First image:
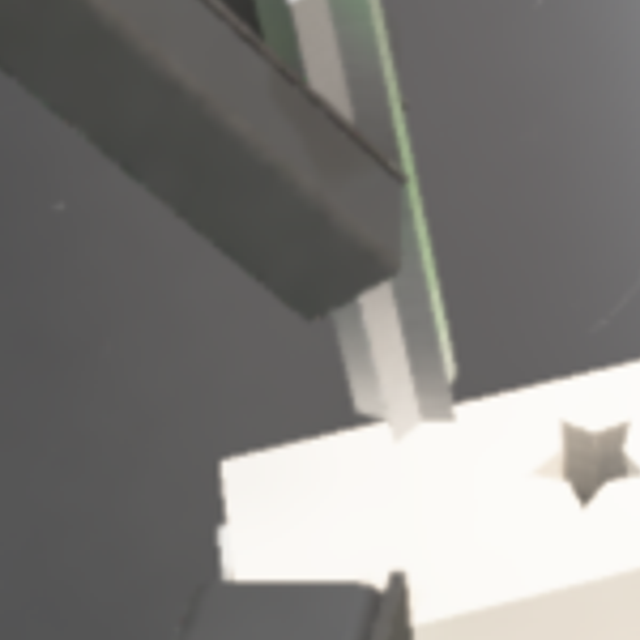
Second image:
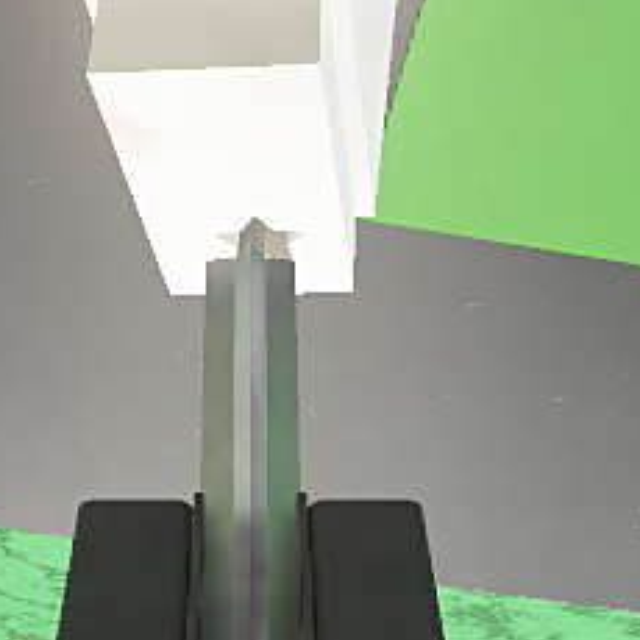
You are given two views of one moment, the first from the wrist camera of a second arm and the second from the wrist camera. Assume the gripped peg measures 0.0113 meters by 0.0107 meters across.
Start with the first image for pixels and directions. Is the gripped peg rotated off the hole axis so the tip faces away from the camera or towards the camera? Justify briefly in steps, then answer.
If it were straight, the gripped peg would be seen about 40° from end-on
It's seen about 43° from end-on
Its rear end leans 43 - 40 = 3° away from the camera, so its tip points towards the camera
Answer: Towards
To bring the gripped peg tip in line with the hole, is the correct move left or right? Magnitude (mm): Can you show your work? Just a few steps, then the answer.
Tip at (411, 403), hole at (590, 459)
Gap along the axis ≈ 14.6 mm
Pushed straight in, it lands at (430, 485)
Its miss has a component of 162.6 px left
Scale that way ≈ 8.97 px/mm
Offset = 162.6 / 8.97 = 18.1 mm
Answer: 18.1 mm right
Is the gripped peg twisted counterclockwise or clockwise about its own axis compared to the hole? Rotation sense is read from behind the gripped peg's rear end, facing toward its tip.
Clockwise
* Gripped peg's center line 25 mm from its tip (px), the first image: (374, 237)
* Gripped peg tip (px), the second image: (250, 267)
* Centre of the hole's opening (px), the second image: (260, 241)
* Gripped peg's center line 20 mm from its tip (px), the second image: (250, 414)
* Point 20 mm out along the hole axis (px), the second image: (253, 369)
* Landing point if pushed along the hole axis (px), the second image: (256, 171)
